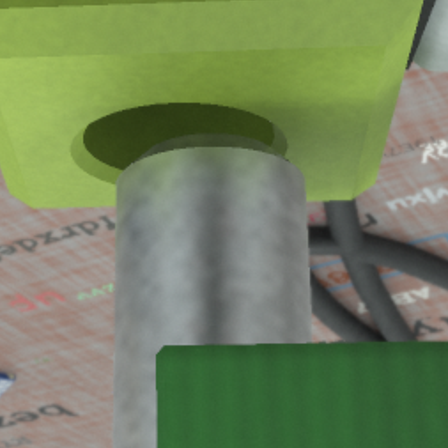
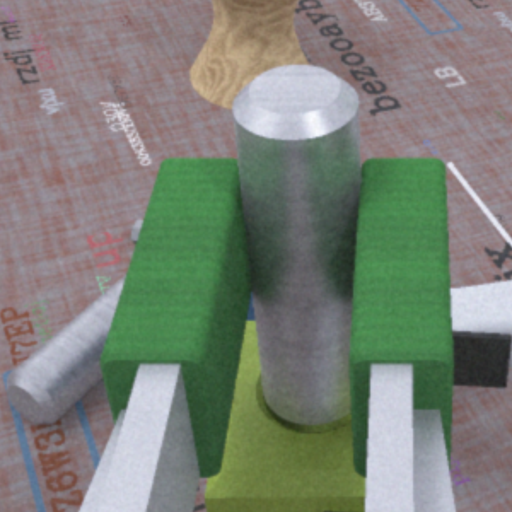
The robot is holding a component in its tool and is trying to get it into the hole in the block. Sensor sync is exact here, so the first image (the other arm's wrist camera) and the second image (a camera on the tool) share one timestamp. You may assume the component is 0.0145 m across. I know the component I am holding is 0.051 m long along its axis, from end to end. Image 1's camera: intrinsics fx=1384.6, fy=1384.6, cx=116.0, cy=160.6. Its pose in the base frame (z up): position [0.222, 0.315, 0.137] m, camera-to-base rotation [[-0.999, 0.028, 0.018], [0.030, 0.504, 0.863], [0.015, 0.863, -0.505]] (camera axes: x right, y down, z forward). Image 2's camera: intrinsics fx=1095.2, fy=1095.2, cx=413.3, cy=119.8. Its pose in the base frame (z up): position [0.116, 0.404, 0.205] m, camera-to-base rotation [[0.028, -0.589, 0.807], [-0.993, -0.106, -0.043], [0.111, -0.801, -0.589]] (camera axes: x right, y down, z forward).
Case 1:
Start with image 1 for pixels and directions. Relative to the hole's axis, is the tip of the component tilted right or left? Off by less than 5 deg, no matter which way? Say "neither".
neither

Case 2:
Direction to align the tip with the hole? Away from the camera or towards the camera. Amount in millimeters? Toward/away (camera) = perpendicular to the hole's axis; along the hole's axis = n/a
0.3 mm away

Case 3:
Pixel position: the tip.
x=209, y=162

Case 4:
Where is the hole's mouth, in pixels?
x=178, y=150

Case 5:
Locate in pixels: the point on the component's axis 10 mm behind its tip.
x=211, y=285

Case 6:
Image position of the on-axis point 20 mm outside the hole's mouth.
x=184, y=404

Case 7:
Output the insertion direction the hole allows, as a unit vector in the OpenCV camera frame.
[0.00, -0.91, 0.40]

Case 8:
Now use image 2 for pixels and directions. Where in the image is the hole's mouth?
x=315, y=385

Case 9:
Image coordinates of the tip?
x=315, y=393

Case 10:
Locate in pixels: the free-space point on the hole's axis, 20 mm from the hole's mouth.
x=307, y=282

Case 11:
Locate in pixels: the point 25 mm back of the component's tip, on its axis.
x=306, y=258

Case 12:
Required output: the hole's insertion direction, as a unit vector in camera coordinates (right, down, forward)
[0.00, 0.82, 0.58]

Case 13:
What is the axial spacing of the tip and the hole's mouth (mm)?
1.2

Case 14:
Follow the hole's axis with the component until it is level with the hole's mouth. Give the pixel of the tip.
x=316, y=398

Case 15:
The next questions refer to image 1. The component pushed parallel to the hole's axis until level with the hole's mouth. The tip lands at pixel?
x=209, y=148

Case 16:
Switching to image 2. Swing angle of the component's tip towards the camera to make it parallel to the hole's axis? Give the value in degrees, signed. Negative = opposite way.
-1
